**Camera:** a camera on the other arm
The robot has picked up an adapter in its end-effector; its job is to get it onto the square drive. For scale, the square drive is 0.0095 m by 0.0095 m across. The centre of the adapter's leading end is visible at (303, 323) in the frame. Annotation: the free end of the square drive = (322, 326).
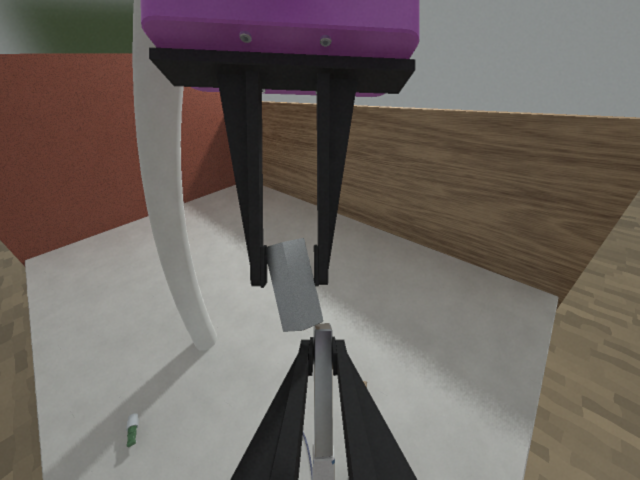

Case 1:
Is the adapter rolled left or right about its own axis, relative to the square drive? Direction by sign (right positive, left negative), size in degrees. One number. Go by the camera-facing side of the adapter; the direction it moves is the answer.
-2
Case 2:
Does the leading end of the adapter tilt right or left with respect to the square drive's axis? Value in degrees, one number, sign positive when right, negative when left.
13
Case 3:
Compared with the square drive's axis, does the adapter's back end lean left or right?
Left
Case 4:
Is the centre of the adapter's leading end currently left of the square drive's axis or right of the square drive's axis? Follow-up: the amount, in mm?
10 mm left
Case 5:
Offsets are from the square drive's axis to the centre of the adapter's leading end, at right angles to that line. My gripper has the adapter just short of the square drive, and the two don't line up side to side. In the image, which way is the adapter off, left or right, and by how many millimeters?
Left, 10 mm
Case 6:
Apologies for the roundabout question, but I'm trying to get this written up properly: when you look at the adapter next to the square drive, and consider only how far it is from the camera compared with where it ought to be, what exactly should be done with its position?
Move it farther from the camera
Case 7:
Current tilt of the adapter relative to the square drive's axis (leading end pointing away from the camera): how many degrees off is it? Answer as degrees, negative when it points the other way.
-5
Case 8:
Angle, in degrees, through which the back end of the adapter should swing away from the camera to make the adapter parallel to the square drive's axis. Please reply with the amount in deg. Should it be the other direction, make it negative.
-5
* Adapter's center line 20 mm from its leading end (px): (295, 285)
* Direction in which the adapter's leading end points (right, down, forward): [0.24, 0.97, -0.06]
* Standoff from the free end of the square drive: 3 mm
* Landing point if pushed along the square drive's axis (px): (303, 329)
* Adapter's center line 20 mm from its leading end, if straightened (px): (303, 285)
